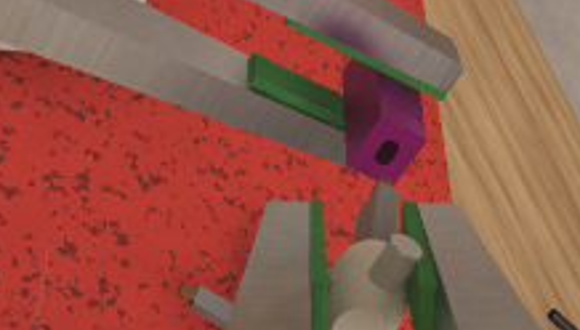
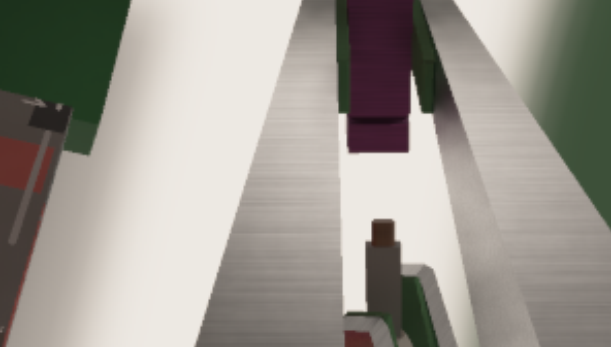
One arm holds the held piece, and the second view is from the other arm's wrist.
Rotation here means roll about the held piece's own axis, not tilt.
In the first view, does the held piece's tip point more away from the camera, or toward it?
Away
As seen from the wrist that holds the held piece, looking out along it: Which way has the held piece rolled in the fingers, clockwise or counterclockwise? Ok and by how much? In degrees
Clockwise, 27.3°
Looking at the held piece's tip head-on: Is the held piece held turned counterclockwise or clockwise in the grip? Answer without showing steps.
Counterclockwise
